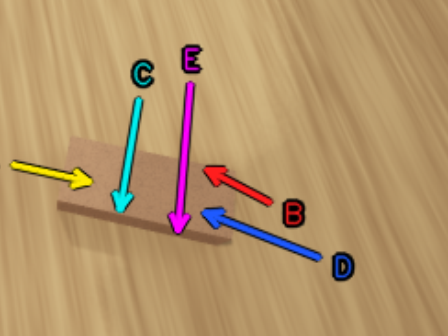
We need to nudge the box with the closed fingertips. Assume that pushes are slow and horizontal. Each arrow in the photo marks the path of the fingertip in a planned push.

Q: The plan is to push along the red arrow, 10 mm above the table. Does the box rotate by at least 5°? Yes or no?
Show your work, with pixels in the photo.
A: The push goes from [269, 202] to [207, 169].
In the photo, it goes mostly left.
The center of mass is at [143, 190].
The push's line passes above the center of mass.
Pushing left, above the center of mass, turns it counterclockwise.
Answer: Yes
